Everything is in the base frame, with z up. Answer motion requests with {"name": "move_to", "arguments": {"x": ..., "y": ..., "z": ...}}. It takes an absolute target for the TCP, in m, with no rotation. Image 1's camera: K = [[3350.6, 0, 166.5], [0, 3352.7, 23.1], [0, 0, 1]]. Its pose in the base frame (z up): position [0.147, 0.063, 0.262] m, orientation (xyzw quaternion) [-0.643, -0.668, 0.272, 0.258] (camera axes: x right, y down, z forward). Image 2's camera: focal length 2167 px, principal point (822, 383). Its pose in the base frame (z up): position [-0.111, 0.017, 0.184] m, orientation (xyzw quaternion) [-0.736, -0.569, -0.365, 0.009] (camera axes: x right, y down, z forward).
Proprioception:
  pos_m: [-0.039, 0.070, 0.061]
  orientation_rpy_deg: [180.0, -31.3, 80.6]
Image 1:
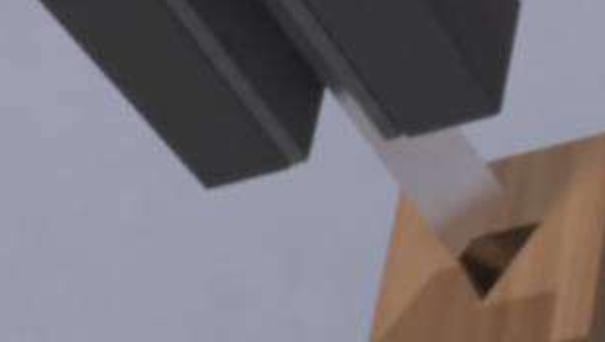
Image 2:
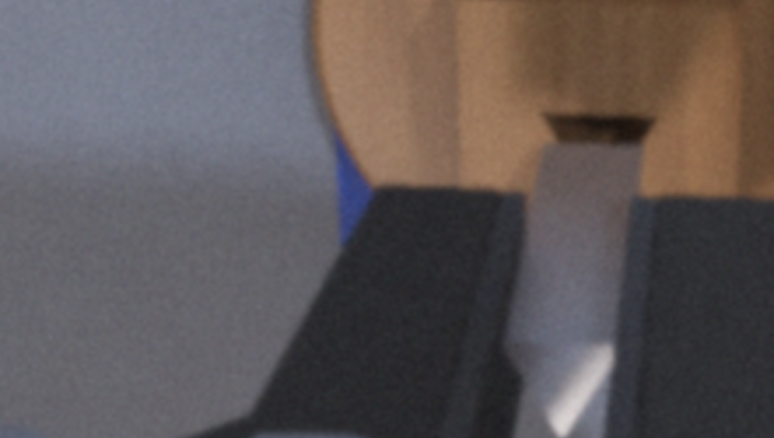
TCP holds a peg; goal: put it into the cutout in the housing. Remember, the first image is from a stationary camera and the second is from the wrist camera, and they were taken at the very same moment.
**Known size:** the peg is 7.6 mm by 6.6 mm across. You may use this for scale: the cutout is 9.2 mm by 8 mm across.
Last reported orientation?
[180.0, -31.3, 80.6]
